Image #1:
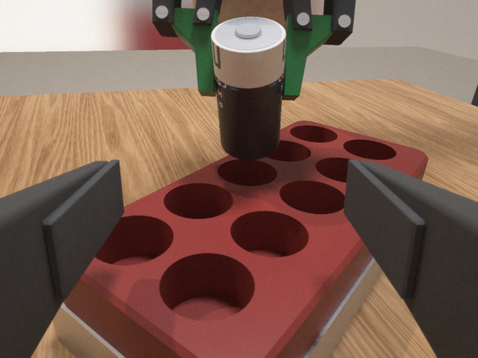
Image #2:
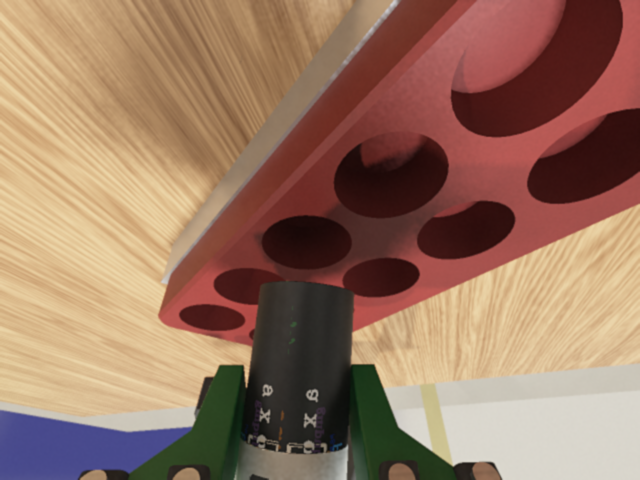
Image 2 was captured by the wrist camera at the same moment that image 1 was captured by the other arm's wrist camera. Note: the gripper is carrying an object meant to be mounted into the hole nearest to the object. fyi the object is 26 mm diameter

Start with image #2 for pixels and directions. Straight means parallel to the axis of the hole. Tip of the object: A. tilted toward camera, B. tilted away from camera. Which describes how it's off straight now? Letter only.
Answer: A

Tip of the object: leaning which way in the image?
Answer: Right

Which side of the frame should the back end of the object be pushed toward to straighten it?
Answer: Right

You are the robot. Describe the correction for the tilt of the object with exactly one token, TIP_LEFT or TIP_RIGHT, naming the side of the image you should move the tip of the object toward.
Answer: TIP_LEFT
